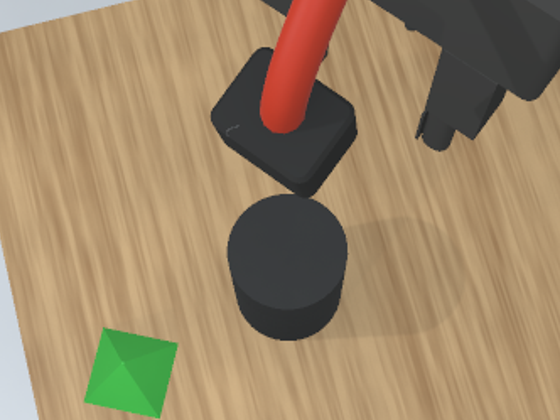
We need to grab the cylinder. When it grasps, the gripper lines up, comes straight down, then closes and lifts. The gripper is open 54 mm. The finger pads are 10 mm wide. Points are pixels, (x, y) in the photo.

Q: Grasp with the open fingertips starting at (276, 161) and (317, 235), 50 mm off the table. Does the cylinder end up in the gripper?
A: No.
